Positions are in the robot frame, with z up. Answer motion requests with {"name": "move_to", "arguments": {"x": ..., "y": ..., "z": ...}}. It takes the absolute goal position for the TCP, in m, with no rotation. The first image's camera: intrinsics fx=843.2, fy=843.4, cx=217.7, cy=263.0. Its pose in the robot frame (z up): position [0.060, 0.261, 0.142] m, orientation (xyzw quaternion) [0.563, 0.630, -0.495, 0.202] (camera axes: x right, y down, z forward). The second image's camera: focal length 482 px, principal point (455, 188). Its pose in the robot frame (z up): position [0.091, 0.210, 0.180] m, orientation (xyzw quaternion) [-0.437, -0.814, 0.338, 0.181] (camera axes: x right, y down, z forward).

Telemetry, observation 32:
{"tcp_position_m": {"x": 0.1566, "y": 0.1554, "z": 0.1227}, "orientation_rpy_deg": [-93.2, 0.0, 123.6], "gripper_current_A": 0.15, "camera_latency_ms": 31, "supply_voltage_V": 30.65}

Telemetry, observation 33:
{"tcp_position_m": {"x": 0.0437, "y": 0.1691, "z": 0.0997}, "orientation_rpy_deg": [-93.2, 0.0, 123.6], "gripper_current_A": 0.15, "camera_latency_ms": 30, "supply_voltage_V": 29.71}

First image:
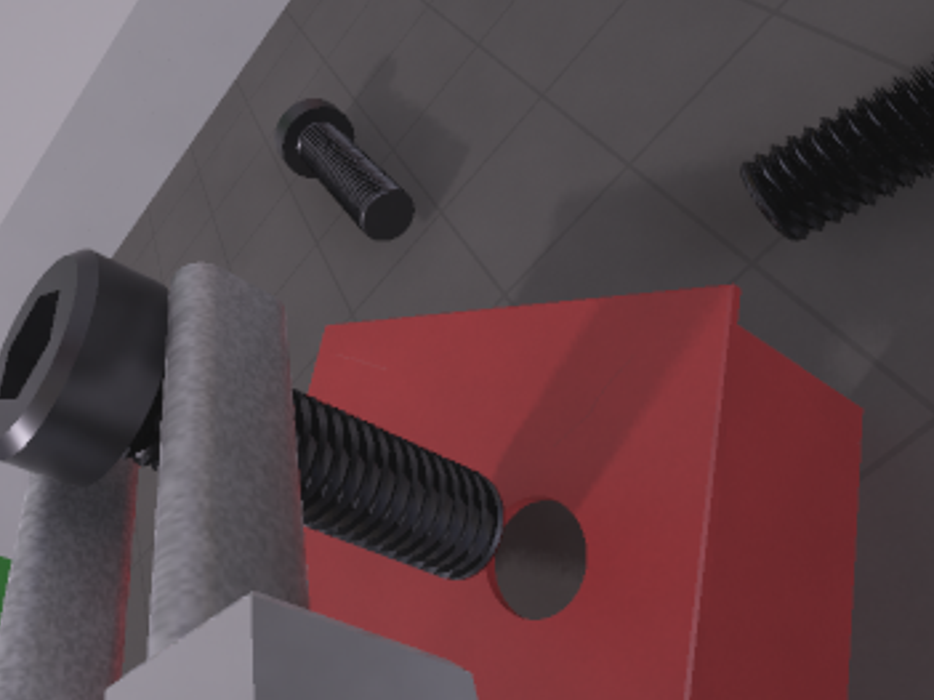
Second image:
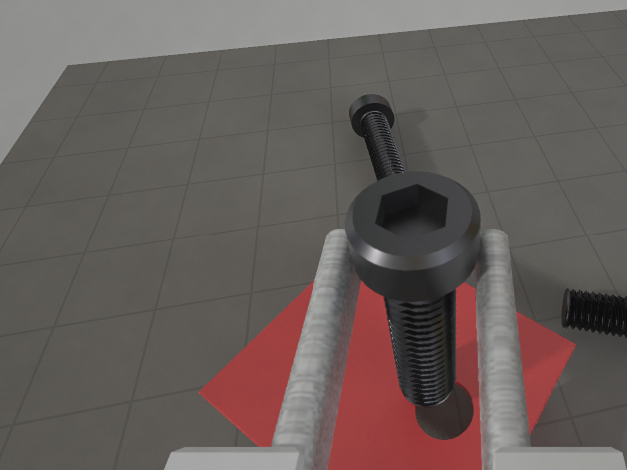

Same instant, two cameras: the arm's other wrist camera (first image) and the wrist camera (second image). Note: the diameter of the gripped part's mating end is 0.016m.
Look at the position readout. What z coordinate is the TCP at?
0.0997
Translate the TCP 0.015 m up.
{"name": "move_to", "arguments": {"x": 0.0437, "y": 0.1691, "z": 0.1147}}
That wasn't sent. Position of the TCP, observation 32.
{"x": 0.1566, "y": 0.1554, "z": 0.1227}
